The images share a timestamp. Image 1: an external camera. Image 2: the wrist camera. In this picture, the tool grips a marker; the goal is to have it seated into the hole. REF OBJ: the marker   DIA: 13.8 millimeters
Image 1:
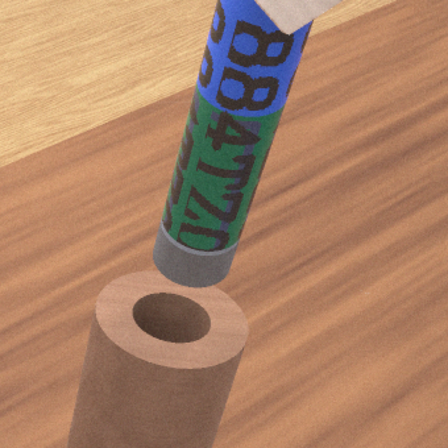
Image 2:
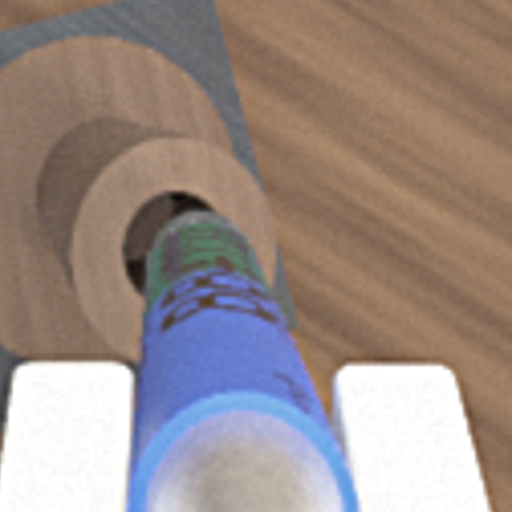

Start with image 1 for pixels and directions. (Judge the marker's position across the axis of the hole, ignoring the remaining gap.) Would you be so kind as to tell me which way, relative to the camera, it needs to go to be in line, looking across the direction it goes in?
Toward the camera

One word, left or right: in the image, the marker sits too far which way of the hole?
right

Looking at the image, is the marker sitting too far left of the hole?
No

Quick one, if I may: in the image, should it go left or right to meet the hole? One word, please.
left

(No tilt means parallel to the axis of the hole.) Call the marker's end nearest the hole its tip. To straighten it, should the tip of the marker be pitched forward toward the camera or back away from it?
The tip should be pitched forward toward the camera.

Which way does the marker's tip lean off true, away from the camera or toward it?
Away

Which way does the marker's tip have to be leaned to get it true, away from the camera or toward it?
Toward
